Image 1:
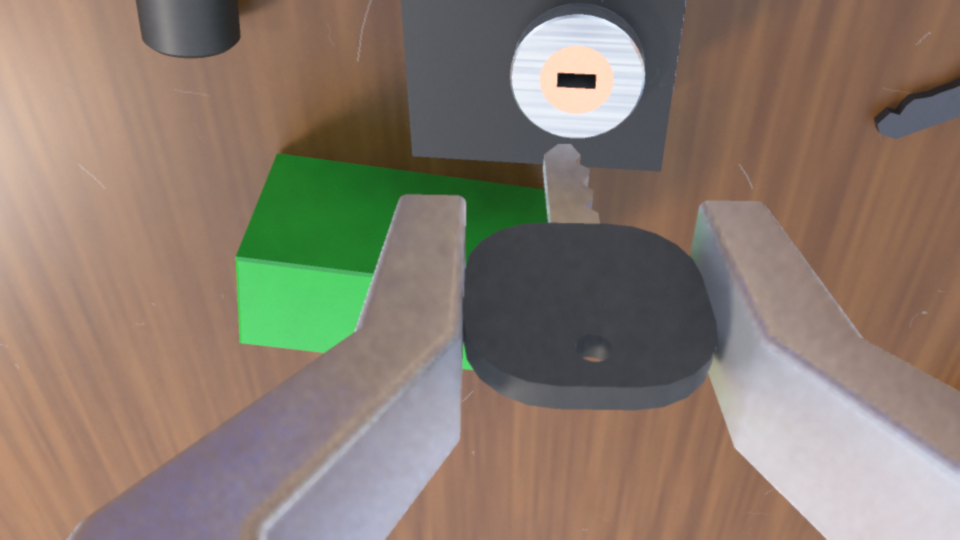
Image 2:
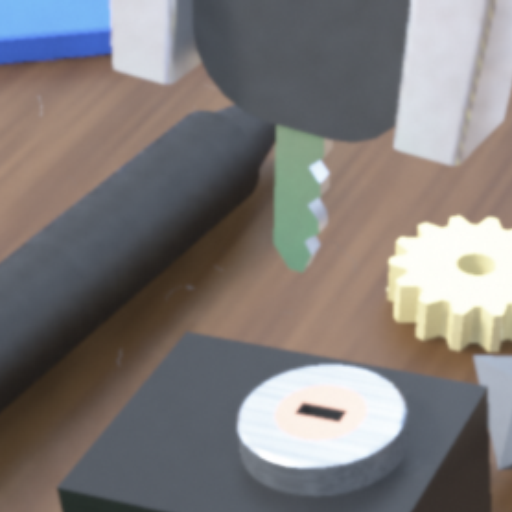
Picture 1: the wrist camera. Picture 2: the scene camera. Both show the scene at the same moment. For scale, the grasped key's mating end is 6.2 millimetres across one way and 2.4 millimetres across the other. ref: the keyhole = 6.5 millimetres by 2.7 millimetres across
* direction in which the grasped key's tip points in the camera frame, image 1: [0.00, -0.64, 0.77]
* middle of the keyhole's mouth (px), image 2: (320, 412)
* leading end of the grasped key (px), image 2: (300, 265)
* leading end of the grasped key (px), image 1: (563, 151)
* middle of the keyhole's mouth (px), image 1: (576, 80)
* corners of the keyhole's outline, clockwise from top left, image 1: (557, 72), (596, 74), (595, 89), (556, 87)
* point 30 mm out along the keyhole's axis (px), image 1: (565, 178)
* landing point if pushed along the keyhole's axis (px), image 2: (315, 412)
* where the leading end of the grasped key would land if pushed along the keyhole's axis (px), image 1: (572, 81)
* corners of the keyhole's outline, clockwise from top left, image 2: (302, 402), (347, 411), (339, 422), (294, 413)
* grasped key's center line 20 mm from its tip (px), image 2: (304, 123)
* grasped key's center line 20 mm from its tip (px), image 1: (575, 234)
